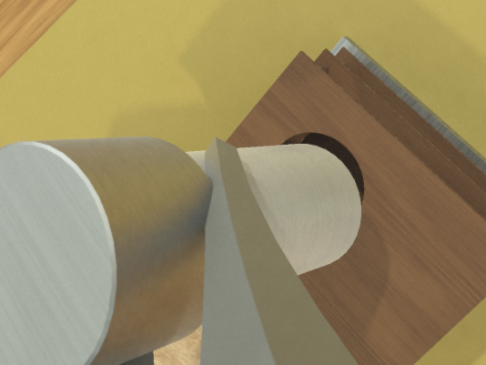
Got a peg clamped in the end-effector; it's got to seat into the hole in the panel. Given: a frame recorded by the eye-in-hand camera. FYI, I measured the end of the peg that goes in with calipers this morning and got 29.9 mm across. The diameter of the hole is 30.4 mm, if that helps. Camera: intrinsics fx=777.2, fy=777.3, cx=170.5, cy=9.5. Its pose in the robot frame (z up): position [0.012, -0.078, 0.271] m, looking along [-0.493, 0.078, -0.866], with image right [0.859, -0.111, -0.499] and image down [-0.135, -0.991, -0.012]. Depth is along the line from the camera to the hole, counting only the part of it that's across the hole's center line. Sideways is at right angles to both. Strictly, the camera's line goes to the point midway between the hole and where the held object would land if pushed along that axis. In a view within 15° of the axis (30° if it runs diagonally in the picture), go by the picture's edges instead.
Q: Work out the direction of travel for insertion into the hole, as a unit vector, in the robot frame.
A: [0.00, 0.00, -1.00]
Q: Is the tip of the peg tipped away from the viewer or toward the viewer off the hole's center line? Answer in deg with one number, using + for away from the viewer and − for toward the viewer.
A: -3
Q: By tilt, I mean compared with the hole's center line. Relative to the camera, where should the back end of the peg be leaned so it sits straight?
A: Toward the camera
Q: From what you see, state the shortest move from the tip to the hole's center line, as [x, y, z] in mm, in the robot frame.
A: [-11.2, -1.3, 0.0]
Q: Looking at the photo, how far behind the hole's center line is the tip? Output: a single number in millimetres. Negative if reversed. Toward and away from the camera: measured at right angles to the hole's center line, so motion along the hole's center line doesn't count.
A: -10.7
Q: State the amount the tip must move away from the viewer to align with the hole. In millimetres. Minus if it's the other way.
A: 10.7
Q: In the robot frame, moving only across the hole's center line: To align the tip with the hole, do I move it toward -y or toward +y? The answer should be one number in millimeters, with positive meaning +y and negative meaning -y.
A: -1.3
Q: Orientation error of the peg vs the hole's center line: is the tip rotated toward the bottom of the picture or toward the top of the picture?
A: Down
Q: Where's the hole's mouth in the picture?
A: [313, 183]
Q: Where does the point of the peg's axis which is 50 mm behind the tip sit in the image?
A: [187, 228]
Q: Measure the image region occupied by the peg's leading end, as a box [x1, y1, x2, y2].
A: [253, 144, 361, 266]
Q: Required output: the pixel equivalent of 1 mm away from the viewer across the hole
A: 3.1
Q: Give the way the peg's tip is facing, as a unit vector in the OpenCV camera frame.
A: [0.60, 0.10, 0.79]
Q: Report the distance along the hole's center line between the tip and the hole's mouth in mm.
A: 37.7 mm
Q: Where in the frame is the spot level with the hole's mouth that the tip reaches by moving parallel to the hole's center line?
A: [349, 178]
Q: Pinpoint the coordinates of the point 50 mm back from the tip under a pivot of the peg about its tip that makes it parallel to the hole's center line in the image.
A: [214, 257]
